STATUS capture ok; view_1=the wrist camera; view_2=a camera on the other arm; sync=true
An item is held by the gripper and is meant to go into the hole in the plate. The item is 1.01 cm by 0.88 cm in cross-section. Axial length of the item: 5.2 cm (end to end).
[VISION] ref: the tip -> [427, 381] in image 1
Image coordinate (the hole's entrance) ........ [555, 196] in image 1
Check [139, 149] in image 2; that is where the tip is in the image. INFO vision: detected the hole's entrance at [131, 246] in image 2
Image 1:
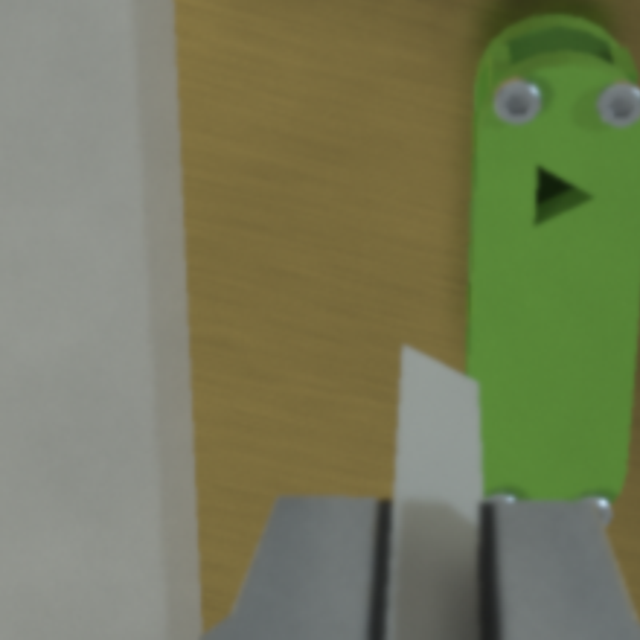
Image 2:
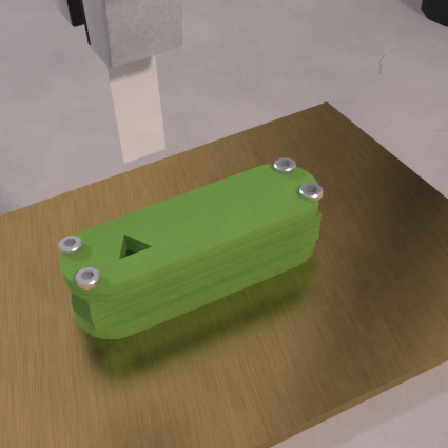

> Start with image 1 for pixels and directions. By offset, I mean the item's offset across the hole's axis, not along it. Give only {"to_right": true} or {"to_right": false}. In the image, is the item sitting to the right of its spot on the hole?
{"to_right": false}

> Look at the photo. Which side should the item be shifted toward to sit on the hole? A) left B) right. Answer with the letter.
B
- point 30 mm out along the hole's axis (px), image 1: [576, 308]
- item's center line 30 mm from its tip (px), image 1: [423, 583]
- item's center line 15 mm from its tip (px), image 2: [130, 88]
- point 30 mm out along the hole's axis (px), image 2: [116, 161]
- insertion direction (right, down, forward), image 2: [0.07, 0.68, 0.73]
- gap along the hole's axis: 44.8 mm
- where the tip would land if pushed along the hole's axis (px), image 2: [160, 286]
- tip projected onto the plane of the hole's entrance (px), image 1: [431, 198]

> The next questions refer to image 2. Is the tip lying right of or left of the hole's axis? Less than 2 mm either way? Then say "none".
right

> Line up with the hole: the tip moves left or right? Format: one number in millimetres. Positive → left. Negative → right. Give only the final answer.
6.1

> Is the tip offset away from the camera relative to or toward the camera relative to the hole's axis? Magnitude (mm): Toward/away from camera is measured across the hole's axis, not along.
toward, 17.7 mm

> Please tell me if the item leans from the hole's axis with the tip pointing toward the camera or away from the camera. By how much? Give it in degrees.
0 deg
